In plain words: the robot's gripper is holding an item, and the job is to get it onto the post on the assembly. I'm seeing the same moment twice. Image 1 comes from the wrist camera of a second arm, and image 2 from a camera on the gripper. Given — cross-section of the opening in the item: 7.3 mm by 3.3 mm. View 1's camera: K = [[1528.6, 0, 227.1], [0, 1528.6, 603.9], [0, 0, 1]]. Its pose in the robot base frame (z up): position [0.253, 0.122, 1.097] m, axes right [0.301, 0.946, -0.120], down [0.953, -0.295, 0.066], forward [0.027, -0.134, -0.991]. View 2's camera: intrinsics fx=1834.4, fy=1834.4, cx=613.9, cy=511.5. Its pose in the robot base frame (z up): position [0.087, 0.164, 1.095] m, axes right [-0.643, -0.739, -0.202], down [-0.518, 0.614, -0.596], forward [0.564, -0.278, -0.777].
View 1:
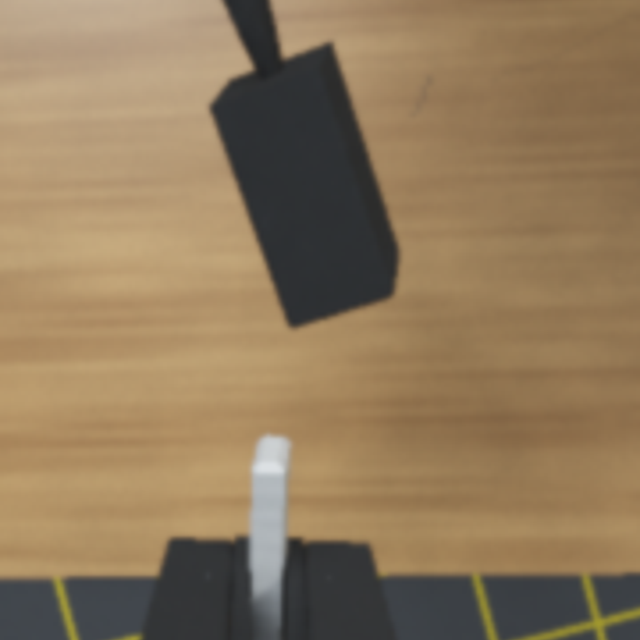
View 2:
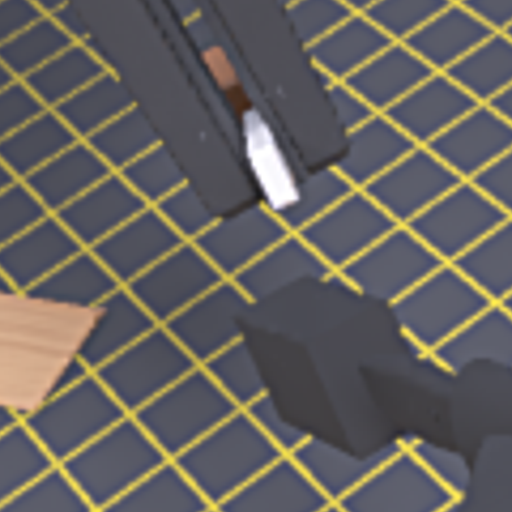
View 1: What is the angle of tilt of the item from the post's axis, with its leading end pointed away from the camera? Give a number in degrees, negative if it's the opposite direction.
-3
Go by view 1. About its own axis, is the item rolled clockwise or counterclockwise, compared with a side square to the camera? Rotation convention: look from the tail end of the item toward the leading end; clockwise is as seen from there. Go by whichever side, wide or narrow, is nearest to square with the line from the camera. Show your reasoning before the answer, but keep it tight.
Across its leading end, its midline runs from (295, 308) to (399, 274)
Square to the camera, that would run from (295, 310) to (398, 272)
So it's rolled about 9° clockwise
Answer: Clockwise
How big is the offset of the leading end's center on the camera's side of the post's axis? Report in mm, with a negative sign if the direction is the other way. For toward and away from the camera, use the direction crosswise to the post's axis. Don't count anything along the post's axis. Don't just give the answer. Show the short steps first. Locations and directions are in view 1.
View 1: leading end at (347, 291), post at (271, 448)
View 2: leading end at (295, 348), post at (273, 179)
Let g be the gap along the axis, d the offset away from view 1's camera, and s the offset to the right in view 1
s ≈ 6.1 mm
In view 1 it looks 14.5 mm out along the axis: 0.92 g + 0.4 d - 0.01 s = 14.5
In view 2 it looks 18.5 mm out along the axis: 0.22 g + 0.93 d + 0.29 s = 18.5
Solving: g = 8.9 mm, d = 15.9 mm
Answer: -15.9
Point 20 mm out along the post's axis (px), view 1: (277, 216)
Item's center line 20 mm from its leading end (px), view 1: (273, 76)
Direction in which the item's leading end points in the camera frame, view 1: [0.35, 0.84, 0.41]
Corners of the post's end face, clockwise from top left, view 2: (257, 159), (268, 154), (289, 198), (278, 203)
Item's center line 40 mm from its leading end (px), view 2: (463, 417)
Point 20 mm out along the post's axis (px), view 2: (281, 222)
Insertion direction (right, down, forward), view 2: [-0.21, -0.38, 0.90]
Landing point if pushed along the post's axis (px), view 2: (290, 325)
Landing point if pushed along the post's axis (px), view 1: (342, 383)
